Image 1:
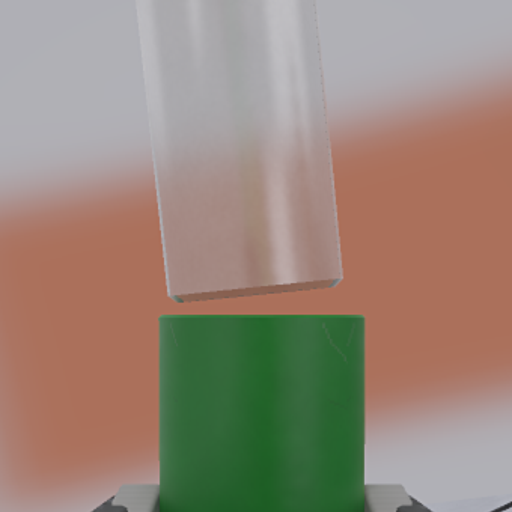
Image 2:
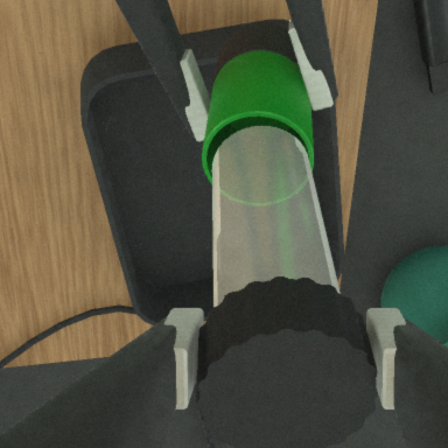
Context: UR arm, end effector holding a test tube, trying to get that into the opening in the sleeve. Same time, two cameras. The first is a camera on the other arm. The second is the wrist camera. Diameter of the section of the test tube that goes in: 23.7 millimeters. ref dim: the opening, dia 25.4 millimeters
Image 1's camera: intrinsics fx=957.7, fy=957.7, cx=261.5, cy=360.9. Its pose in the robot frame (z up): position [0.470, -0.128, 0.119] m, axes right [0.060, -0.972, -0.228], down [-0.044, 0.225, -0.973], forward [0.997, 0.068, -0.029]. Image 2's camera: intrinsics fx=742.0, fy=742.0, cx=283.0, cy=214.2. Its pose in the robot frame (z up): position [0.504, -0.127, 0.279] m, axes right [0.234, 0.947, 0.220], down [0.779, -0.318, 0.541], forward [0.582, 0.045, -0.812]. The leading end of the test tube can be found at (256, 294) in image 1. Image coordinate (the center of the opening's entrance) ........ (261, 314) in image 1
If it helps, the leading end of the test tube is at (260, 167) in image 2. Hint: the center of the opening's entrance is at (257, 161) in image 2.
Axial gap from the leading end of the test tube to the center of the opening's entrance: 2.7 mm
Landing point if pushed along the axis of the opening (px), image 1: (256, 314)
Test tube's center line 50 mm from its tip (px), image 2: (277, 299)
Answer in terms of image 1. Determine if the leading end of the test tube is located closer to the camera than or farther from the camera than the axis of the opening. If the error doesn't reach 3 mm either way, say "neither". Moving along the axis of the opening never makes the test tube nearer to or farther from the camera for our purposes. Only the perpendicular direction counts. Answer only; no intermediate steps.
neither
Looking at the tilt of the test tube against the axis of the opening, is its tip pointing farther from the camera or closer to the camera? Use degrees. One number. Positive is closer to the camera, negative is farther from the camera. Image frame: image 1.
-1.7
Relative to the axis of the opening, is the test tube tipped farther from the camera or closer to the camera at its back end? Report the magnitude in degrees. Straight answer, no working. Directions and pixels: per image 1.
Closer, 1.7 deg
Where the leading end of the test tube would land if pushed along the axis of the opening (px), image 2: (261, 161)
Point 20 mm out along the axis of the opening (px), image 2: (255, 209)
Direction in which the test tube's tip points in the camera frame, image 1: [0.10, 0.99, 0.07]
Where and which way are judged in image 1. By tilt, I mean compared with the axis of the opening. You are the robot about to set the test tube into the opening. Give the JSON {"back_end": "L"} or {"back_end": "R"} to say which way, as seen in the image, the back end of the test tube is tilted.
{"back_end": "L"}
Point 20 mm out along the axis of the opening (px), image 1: (261, 165)
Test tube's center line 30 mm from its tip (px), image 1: (233, 69)
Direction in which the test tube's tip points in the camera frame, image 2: [-0.09, -0.55, 0.83]
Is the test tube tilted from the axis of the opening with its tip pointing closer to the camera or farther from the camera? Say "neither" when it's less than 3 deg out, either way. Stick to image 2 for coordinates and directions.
Farther
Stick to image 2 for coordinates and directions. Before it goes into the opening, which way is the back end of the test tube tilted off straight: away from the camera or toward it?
The back end is tilted 3.6° toward the camera.
